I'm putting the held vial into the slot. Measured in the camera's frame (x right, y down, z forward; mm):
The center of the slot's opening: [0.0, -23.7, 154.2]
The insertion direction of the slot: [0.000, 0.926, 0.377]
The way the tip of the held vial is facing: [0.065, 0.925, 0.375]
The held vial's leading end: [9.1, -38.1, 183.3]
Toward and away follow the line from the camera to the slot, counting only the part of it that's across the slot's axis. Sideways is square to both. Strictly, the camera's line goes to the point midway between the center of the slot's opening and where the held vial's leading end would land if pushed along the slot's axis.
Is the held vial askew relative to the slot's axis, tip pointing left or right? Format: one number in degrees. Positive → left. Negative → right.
-4
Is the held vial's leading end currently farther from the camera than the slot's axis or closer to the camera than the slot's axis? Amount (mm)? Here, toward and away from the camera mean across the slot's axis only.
33 mm farther
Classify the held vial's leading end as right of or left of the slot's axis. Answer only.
right
